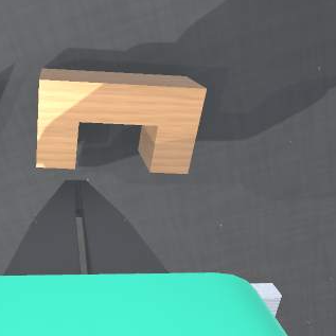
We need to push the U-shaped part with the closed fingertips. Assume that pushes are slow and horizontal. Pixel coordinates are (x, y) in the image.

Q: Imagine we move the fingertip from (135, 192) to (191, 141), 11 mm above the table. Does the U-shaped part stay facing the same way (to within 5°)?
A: No
